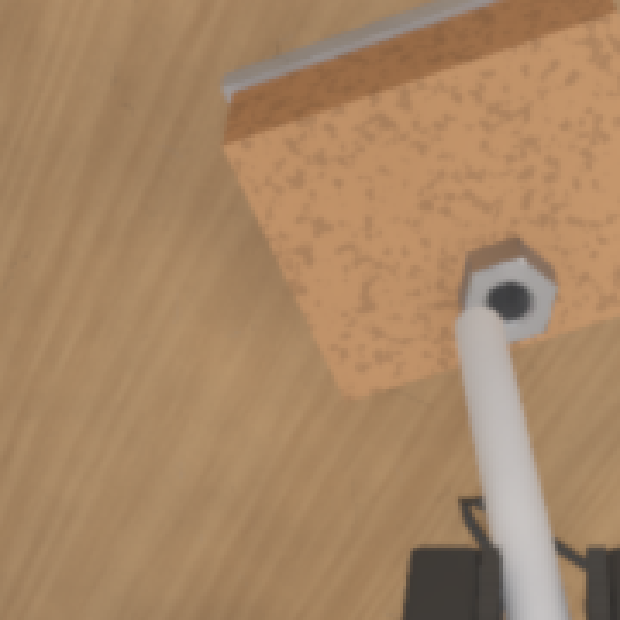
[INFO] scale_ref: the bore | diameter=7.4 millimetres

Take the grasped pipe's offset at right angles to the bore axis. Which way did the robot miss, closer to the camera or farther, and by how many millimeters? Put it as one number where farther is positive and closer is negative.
-13.2 mm

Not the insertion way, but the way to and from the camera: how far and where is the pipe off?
13.2 mm too close to the camera

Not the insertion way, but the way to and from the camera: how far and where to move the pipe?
13.2 mm farther from the camera

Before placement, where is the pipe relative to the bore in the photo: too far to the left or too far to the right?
It's too far to the left.

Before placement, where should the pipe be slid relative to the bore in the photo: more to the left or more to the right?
It should be slid more to the right.

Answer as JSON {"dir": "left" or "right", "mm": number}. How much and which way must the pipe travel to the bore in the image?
{"dir": "right", "mm": 5.5}
